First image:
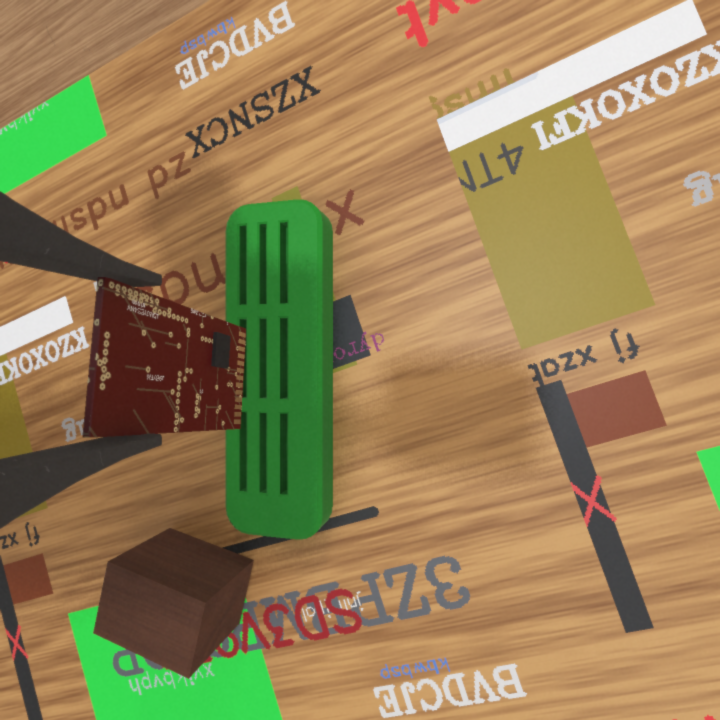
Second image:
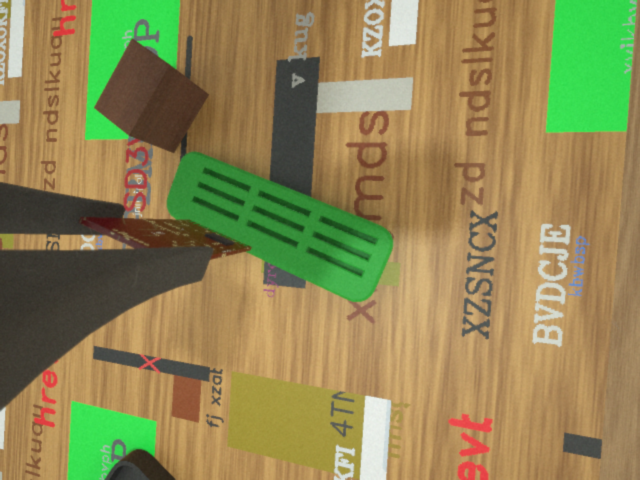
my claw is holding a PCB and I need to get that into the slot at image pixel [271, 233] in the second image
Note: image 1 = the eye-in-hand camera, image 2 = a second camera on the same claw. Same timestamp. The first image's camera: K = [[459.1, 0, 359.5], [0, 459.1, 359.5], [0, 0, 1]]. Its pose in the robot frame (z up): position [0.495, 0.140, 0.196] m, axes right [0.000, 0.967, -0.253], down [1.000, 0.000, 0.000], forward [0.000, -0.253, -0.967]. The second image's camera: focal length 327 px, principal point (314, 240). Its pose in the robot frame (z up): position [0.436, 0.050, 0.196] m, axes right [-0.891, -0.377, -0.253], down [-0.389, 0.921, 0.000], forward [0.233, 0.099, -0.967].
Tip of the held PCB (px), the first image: (241, 378)
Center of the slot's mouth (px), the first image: (283, 358)
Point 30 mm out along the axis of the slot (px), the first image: (241, 358)
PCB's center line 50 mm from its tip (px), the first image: (99, 356)
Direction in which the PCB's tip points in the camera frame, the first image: [0.25, 0.12, 0.96]
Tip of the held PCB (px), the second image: (219, 234)
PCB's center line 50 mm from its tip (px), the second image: (131, 241)
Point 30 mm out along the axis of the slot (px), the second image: (243, 231)
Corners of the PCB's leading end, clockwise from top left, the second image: (189, 219), (252, 246), (250, 250), (188, 223)
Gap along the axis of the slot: 37.0 mm
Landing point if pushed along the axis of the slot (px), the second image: (258, 236)
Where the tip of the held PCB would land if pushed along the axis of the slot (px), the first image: (293, 374)
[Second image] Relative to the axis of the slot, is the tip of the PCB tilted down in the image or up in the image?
Up
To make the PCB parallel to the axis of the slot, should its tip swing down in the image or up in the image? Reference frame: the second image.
Down
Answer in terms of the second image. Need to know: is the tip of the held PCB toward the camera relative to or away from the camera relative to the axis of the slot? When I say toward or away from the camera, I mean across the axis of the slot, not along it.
Away
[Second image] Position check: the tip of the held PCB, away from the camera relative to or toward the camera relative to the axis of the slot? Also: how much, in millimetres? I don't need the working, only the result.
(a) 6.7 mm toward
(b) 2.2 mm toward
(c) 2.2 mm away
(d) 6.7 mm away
d
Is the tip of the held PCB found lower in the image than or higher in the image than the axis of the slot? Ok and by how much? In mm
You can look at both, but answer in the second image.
Lower, 1.7 mm
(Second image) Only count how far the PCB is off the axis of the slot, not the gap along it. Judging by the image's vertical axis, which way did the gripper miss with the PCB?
Down
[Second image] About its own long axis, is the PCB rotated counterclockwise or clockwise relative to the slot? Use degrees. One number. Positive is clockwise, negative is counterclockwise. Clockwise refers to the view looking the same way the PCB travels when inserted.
0
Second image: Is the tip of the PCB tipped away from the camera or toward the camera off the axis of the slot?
Away
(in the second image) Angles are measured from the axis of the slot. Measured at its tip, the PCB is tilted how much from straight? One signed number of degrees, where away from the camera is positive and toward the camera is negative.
+6°
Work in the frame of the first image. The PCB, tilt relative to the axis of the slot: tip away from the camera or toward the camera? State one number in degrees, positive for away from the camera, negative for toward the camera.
1
